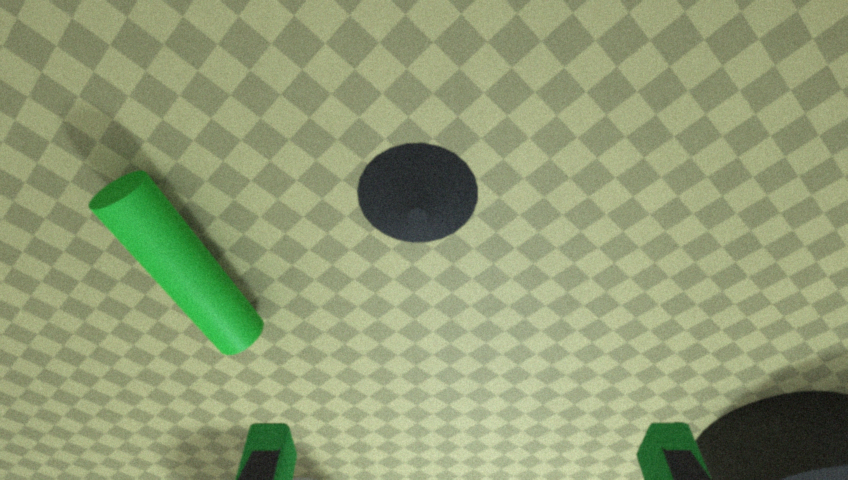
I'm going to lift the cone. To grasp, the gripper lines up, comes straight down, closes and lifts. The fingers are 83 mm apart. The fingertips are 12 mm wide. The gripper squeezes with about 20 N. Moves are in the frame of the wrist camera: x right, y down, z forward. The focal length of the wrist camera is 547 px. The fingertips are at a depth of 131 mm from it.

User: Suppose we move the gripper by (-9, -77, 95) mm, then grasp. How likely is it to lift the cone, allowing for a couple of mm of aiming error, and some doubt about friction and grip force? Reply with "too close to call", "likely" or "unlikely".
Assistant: unlikely

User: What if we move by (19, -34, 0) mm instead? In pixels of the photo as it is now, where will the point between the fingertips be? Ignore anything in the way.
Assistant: (547, 295)

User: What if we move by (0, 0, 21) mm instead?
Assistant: (461, 411)

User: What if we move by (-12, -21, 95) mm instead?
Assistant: (419, 303)
